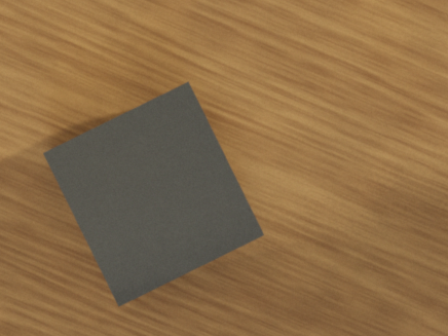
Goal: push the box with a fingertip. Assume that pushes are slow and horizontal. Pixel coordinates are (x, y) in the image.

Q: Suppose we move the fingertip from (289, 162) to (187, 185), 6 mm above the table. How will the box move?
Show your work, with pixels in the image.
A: In the image, it goes mostly left.
The center of mass is at (152, 194).
The push's line passes through the center of mass.
Pushing left, through the center of mass, slides it with almost no turn.
Answer: It slides along with almost no turn.
